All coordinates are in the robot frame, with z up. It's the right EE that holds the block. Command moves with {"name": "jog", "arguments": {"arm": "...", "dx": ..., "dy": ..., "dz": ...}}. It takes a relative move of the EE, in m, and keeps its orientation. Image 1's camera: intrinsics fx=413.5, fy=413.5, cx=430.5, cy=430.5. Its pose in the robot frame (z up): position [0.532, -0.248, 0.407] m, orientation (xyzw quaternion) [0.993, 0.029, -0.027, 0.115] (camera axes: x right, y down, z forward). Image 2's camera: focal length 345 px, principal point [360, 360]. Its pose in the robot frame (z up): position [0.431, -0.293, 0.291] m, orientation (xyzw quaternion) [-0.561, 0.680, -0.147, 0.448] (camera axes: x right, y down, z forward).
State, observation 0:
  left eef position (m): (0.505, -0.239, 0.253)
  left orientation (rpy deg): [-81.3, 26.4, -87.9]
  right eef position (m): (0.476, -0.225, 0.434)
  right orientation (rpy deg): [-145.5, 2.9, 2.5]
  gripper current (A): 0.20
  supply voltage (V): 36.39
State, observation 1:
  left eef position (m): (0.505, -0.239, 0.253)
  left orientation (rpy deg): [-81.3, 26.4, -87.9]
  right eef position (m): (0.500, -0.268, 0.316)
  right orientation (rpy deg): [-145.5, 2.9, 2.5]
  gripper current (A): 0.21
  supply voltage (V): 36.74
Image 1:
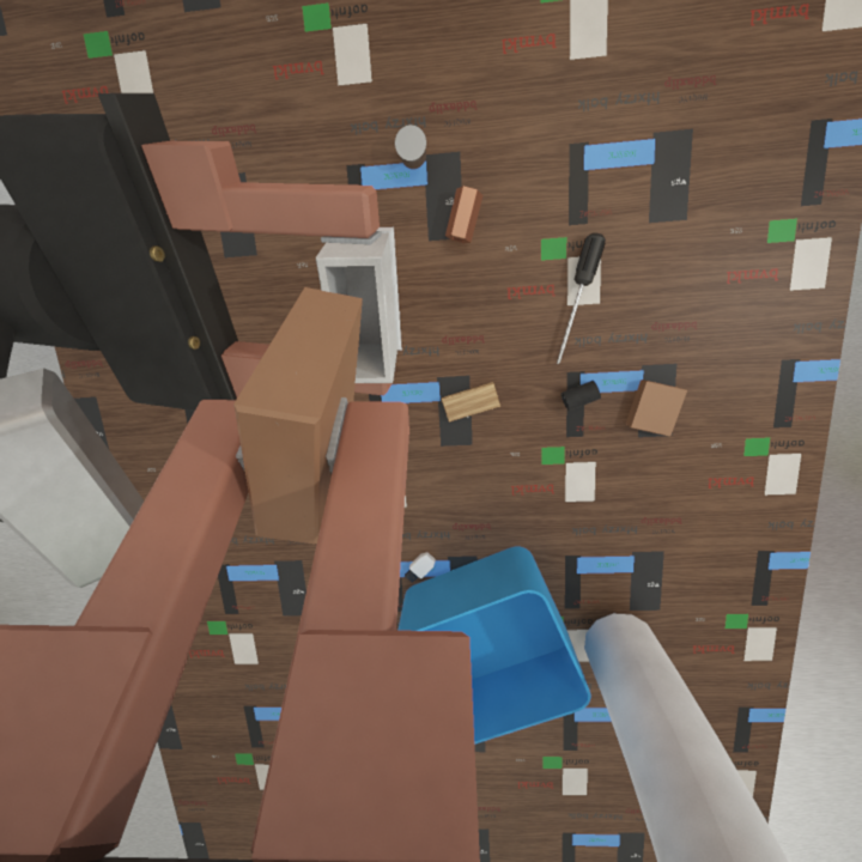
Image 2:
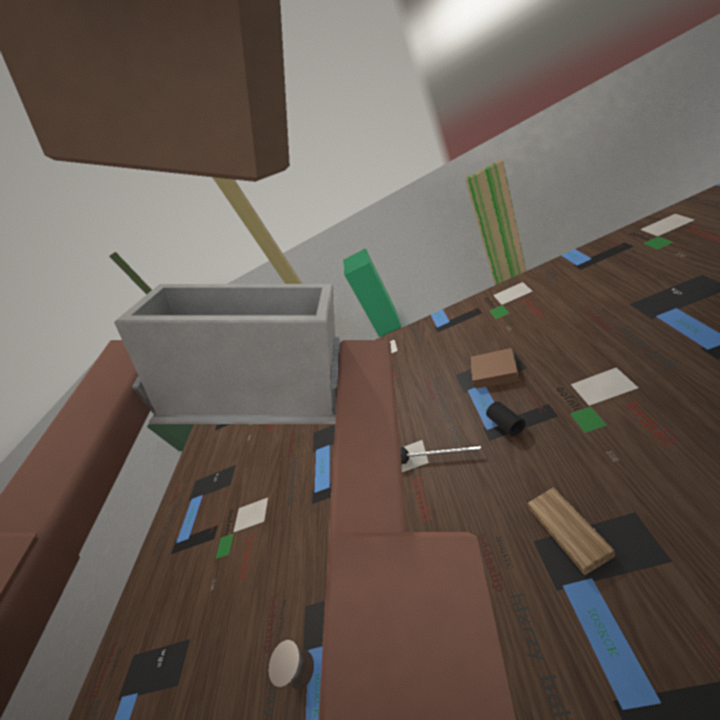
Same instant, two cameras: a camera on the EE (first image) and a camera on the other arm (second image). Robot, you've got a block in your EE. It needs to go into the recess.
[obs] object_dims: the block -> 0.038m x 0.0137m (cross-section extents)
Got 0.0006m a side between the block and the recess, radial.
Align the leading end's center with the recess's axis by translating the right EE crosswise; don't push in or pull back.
{"name": "jog", "arguments": {"arm": "right", "dx": 0.003, "dy": -0.004, "dz": -0.002}}

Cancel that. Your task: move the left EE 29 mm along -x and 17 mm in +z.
{"name": "jog", "arguments": {"arm": "left", "dx": -0.029, "dy": 0.000, "dz": 0.017}}
